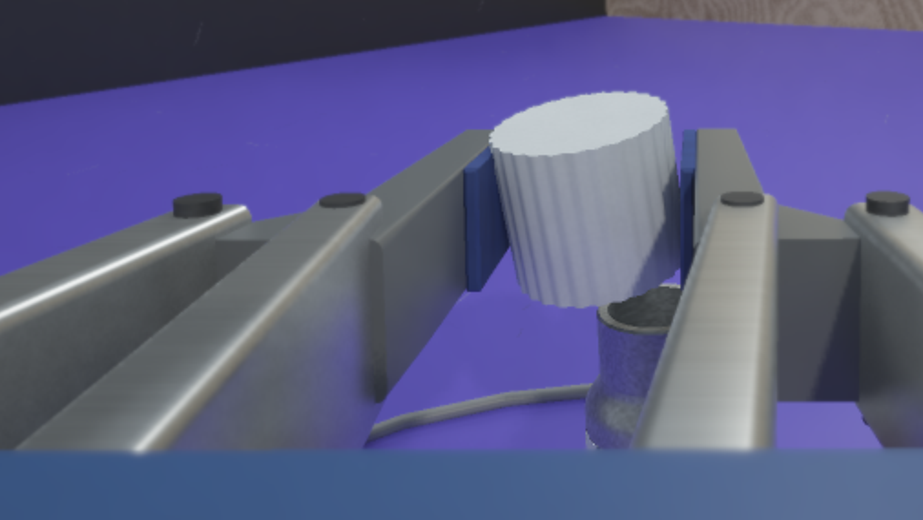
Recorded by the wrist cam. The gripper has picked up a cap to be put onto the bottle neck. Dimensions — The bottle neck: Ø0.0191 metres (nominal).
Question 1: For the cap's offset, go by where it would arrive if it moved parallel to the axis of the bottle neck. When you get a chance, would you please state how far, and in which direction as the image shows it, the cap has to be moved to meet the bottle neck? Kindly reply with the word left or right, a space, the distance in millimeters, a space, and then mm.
right 8 mm
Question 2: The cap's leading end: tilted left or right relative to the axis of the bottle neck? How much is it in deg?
right, 6 degrees
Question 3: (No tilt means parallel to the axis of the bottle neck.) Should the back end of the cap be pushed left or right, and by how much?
Right, 6°
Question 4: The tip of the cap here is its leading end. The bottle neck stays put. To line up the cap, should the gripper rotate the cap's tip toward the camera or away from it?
Rotate the tip 6° toward the camera.
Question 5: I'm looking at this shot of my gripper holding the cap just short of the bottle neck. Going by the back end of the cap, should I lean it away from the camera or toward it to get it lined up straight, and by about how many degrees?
Away from the camera, 6°
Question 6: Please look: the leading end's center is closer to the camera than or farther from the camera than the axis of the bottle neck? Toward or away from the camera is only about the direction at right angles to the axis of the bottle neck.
closer
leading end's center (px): (603, 261)
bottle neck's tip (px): (656, 306)
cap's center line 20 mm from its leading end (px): (582, 140)
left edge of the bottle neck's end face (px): (596, 310)
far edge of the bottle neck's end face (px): (653, 282)
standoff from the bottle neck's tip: 9 mm
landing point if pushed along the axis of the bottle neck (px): (606, 318)
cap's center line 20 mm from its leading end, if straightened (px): (597, 134)
